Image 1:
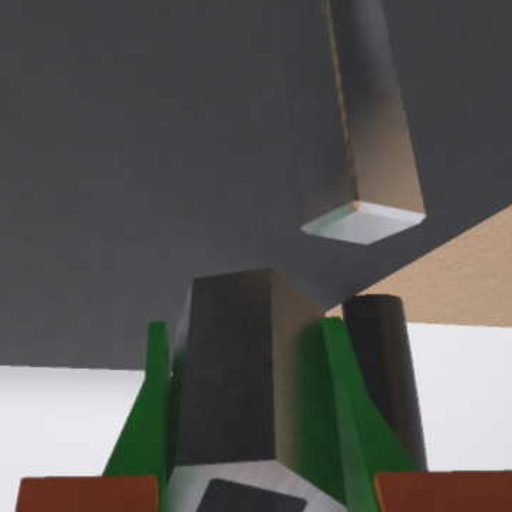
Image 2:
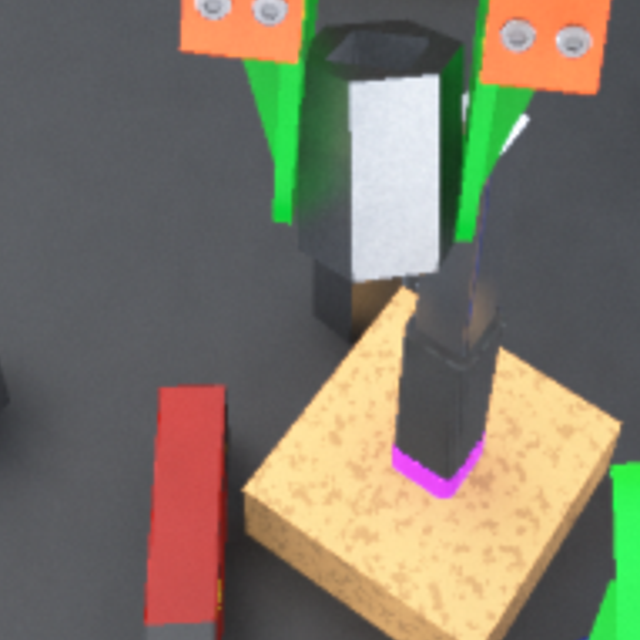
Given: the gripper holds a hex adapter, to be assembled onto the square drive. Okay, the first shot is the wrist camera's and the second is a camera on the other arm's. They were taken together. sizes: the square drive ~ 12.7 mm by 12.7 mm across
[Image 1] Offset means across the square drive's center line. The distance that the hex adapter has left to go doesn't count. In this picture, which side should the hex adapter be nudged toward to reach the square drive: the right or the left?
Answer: It should be nudged toward the right.
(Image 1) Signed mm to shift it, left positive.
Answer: -19 mm
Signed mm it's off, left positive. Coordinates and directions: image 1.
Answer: 19 mm
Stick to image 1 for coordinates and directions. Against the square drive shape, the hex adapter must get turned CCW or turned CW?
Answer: CW
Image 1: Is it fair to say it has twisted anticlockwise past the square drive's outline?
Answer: Yes
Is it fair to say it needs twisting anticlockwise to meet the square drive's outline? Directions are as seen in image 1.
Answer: No
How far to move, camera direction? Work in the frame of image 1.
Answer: 27 mm toward the camera.
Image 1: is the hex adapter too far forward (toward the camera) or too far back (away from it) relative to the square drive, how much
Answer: too far back, 27 mm
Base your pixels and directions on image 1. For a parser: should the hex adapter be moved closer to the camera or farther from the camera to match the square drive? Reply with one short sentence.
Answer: It should be moved closer to the camera.
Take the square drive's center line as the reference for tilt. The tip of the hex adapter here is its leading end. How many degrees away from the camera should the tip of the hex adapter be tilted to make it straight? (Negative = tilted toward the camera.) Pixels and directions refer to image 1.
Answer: -29°
